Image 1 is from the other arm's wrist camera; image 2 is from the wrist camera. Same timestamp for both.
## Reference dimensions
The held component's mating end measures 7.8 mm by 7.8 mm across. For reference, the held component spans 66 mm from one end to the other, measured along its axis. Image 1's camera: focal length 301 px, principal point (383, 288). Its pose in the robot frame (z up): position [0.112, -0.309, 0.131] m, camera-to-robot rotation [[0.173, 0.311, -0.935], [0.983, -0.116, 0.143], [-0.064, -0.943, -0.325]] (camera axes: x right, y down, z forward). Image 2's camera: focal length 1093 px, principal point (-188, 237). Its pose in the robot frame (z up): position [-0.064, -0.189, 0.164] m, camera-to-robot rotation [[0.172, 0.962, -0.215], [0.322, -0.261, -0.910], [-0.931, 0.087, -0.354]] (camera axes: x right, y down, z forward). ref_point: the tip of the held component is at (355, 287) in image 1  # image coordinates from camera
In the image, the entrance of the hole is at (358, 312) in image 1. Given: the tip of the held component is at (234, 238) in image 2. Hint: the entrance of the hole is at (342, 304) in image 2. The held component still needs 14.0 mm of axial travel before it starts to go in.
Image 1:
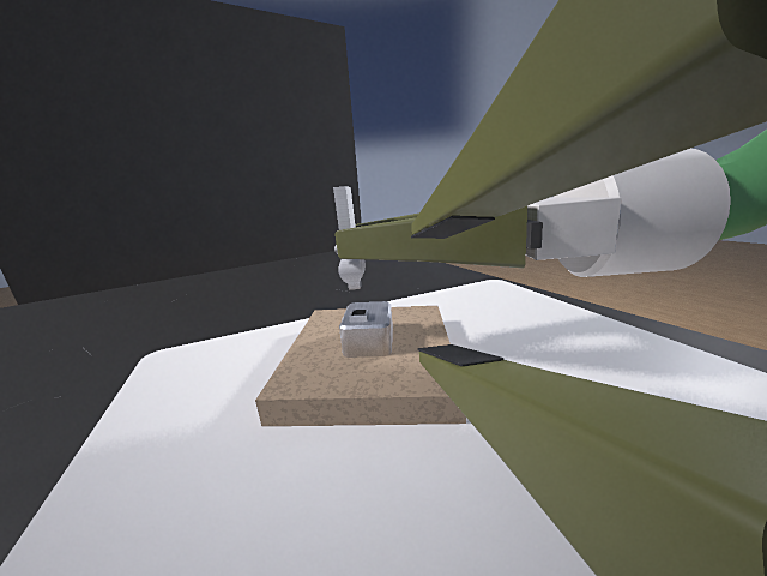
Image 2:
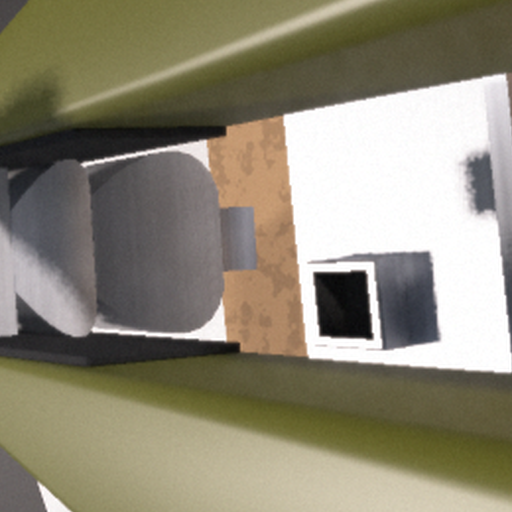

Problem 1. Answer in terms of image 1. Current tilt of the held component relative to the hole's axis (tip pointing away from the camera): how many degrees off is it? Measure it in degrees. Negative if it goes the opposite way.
-3

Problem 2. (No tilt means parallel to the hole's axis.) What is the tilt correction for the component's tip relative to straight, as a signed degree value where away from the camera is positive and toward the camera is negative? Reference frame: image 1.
+3°

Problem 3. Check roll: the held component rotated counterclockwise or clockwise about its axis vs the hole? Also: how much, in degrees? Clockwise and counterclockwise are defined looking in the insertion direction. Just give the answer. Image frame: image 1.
0°
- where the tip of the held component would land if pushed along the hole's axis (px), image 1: (357, 306)
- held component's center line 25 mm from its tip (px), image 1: (350, 251)
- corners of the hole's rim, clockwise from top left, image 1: (353, 309), (366, 309), (364, 314), (351, 315)

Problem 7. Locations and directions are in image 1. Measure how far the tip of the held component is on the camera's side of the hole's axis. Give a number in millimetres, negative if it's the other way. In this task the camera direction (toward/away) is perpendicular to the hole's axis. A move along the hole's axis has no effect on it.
-10.2

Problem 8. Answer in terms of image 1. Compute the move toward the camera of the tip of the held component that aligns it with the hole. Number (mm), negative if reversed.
10.2
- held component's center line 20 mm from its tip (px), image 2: (99, 246)
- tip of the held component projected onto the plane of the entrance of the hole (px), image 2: (319, 229)
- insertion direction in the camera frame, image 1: [0.06, 0.94, 0.33]
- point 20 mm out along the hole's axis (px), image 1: (356, 284)
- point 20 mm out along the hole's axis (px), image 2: (218, 322)

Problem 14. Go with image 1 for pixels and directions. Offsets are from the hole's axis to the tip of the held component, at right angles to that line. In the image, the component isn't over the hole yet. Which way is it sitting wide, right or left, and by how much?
Left, 0.9 mm

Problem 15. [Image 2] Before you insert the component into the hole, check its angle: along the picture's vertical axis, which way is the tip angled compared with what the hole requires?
Down

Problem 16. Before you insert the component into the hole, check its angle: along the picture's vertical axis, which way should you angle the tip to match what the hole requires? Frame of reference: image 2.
Up
